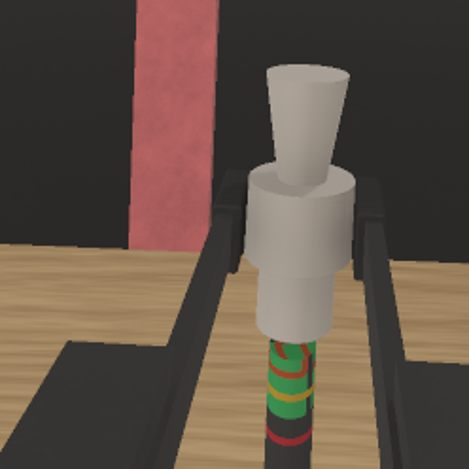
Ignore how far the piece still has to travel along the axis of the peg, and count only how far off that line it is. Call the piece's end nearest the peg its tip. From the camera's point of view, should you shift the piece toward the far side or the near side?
The near side

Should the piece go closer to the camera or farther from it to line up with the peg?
Closer

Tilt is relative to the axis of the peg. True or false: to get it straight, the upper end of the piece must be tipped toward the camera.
True

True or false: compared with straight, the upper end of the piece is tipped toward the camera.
False

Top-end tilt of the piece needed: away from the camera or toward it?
The top end needs tilting 8° toward the camera.
